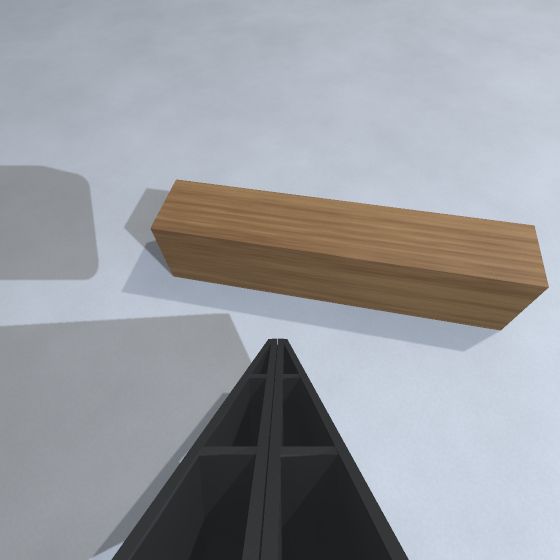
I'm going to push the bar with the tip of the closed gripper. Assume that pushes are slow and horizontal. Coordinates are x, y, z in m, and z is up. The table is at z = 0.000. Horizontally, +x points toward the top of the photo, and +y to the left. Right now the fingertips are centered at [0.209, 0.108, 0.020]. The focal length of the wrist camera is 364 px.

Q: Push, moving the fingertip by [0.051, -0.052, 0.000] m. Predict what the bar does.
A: It slides, and turns counterclockwise by about 25° (seen from above).

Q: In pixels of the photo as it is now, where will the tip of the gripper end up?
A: [421, 229]

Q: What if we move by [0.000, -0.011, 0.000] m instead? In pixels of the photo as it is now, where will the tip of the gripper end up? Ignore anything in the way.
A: [315, 365]

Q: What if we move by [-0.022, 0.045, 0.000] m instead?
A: [104, 450]
